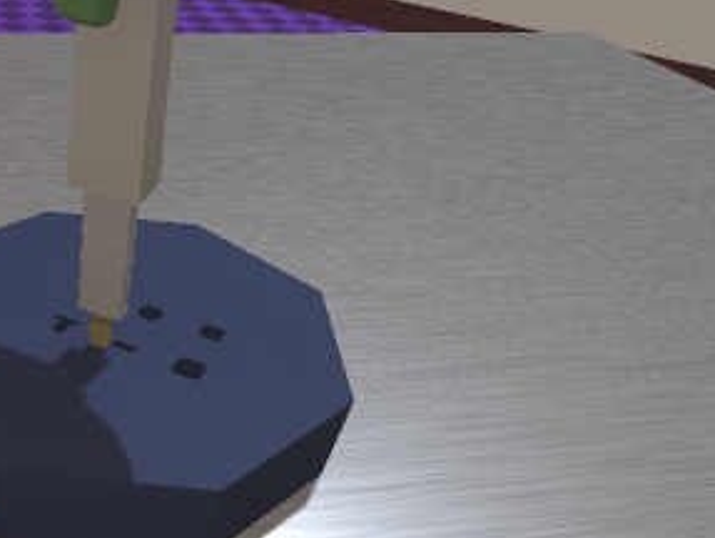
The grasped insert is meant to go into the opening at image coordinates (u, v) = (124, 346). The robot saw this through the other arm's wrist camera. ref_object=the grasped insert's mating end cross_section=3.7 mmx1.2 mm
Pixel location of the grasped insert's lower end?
[99, 345]
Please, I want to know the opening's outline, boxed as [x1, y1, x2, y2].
[110, 339, 137, 352]
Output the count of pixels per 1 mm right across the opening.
6.0
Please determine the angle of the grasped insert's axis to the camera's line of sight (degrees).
52°
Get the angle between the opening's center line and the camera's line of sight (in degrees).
54°
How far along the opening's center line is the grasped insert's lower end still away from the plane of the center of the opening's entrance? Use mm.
0.2 mm
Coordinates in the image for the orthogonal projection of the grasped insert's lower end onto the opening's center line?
[124, 345]
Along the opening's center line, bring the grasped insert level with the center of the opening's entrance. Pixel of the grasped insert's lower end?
[99, 345]
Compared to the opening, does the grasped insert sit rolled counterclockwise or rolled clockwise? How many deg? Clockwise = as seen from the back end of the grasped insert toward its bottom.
Can't tell exactly from this view: somewhere between 31° clockwise and 13° counterclockwise. I'd look again from closer, or from another side.
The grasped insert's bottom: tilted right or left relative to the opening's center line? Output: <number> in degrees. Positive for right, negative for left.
1
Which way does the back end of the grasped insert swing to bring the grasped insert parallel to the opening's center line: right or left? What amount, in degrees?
Right, 1°
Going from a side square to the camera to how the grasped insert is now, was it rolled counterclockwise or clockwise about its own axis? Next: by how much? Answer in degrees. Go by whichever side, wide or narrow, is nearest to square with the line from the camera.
Hard to tell from this view: somewhere between 56° clockwise and 12° clockwise. I'd look again from closer, or from another side.
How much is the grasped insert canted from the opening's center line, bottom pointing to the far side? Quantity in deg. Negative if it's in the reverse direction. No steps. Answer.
2
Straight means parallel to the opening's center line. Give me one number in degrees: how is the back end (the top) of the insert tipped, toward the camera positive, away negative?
+2°
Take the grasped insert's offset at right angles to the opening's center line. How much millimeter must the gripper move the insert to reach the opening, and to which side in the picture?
4.0 mm to the right
